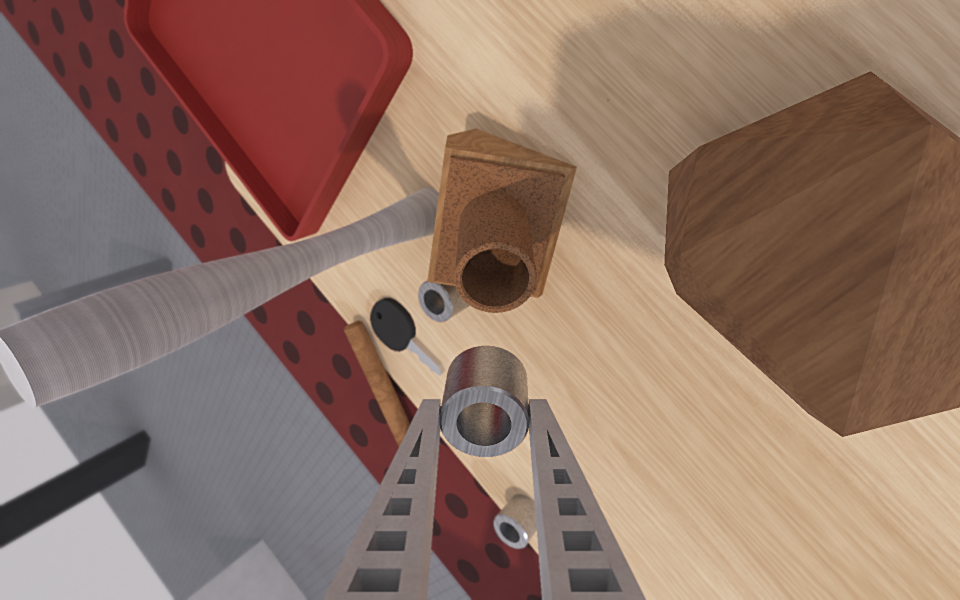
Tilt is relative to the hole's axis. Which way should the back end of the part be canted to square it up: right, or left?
It should be canted right.

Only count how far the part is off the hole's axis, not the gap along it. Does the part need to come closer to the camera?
Yes.

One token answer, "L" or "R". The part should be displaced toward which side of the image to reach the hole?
R

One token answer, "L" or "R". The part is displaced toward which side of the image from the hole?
L

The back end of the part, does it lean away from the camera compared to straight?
No

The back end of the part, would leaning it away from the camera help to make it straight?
Yes

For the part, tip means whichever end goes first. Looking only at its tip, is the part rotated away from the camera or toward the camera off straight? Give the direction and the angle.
Away from the camera, 6°
